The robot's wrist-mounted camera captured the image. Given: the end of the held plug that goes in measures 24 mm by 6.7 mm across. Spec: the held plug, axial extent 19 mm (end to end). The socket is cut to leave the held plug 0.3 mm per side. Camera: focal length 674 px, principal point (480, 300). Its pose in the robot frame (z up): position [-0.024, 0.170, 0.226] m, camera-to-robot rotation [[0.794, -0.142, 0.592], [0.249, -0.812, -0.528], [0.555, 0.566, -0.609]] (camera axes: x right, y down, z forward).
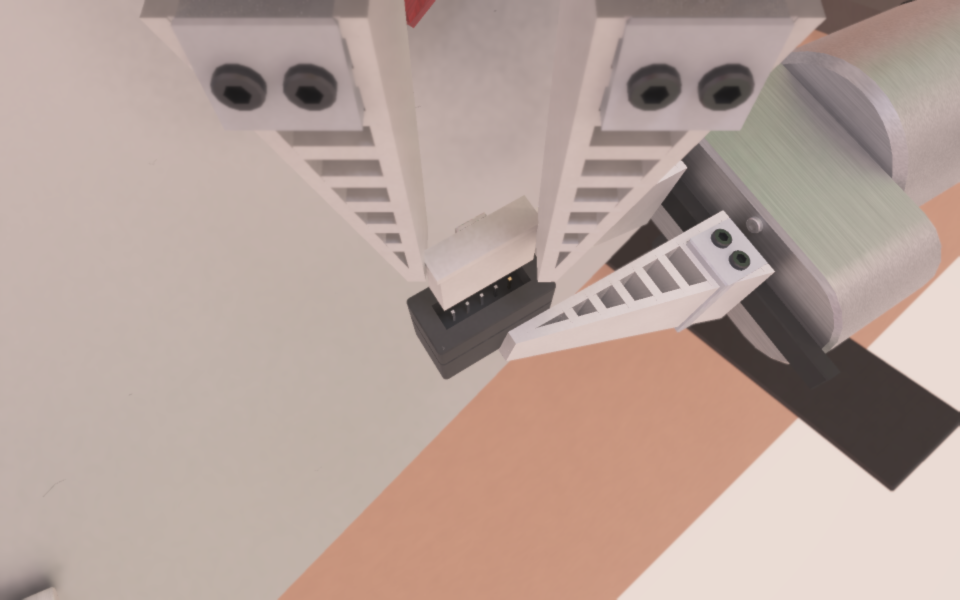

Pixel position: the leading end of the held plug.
(481, 273)
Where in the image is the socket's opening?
(481, 292)
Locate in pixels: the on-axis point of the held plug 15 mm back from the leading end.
(481, 246)
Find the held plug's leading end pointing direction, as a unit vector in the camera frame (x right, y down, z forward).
[0.00, 0.35, 0.94]
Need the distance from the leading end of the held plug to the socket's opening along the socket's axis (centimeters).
1.23 cm
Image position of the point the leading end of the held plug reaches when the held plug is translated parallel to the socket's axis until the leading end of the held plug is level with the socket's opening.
(481, 292)
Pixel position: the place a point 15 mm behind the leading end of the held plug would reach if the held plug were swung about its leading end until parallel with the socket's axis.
(481, 246)
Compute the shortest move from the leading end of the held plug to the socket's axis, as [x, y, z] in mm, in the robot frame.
[0.0, 0.0, 0.0]
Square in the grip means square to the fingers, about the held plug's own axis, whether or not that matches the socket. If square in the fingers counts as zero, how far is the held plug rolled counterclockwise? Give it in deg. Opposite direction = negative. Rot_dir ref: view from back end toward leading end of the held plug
32
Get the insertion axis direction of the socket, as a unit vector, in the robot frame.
[0.51, -0.78, -0.37]
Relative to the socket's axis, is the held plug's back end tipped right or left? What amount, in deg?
0 deg
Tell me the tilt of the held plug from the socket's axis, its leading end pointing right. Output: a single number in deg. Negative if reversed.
0
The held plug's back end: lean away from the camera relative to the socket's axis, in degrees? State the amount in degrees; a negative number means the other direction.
0
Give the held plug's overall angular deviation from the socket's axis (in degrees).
0 deg
